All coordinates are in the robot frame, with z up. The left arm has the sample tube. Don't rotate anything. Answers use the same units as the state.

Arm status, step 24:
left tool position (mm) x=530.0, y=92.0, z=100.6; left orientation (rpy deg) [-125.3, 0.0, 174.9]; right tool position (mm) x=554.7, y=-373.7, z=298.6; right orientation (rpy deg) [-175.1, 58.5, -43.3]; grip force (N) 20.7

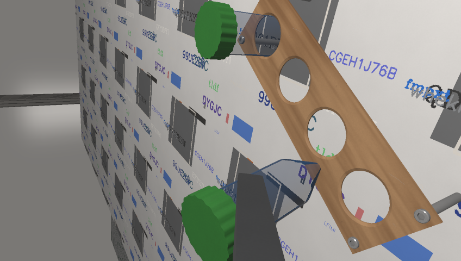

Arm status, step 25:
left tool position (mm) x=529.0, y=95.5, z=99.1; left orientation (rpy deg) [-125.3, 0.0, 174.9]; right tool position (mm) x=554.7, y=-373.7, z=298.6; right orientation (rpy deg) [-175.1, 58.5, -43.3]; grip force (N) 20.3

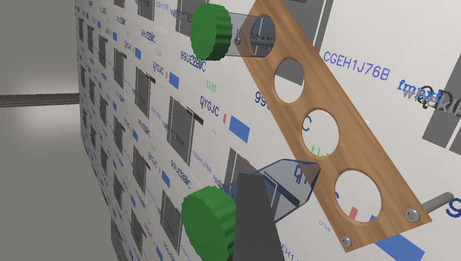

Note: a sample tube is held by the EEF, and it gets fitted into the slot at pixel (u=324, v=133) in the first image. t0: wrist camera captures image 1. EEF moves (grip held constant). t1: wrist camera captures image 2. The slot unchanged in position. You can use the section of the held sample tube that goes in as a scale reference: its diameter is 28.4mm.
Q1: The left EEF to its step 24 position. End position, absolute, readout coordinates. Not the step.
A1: x=530.0, y=92.0, z=100.6
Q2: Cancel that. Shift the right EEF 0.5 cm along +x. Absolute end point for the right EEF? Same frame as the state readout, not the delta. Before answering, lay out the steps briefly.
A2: Now at x=554.7, y=-373.7, z=298.6
Move by x=5.0, y=0.0, z=0.0
x: 554.7 + 5.0 = 559.7
y: -373.7 + 0.0 = -373.7
z: 298.6 + 0.0 = 298.6
Answer: x=559.7, y=-373.7, z=298.6
